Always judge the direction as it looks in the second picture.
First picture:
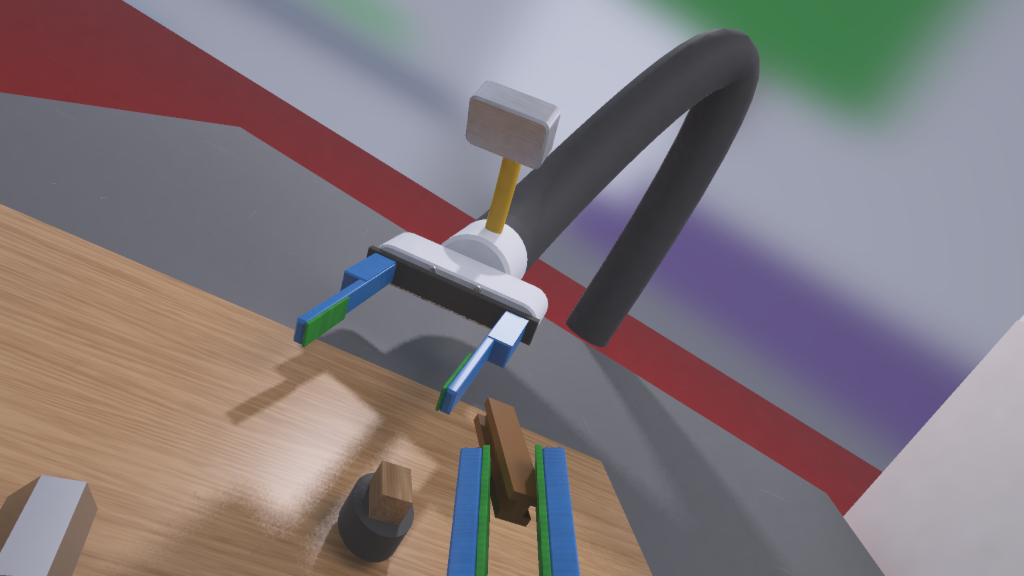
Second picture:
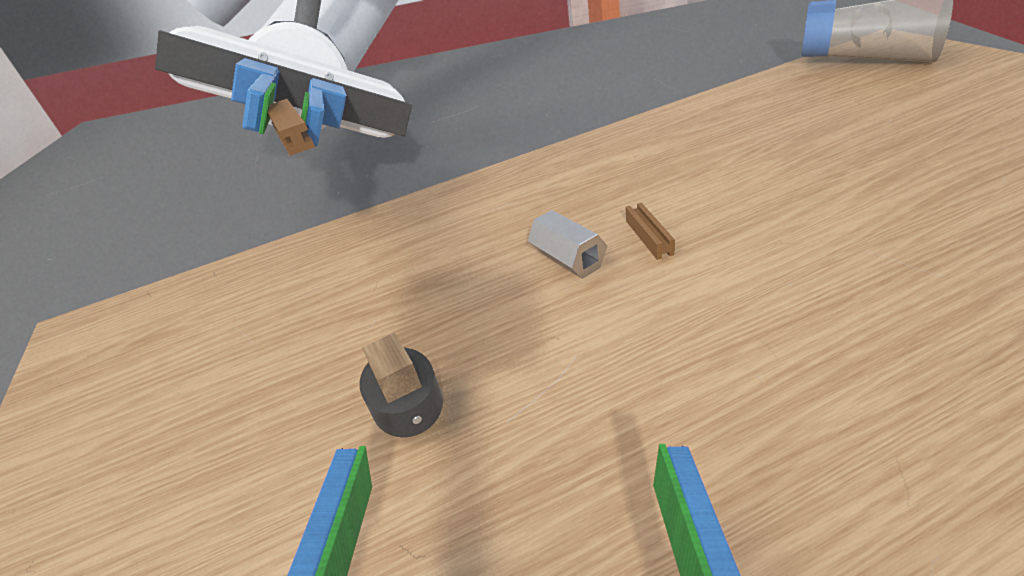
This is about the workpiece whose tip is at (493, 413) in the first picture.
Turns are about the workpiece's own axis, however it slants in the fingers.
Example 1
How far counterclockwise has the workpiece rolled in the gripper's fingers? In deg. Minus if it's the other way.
+31.8

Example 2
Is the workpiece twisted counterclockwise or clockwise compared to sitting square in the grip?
Counterclockwise
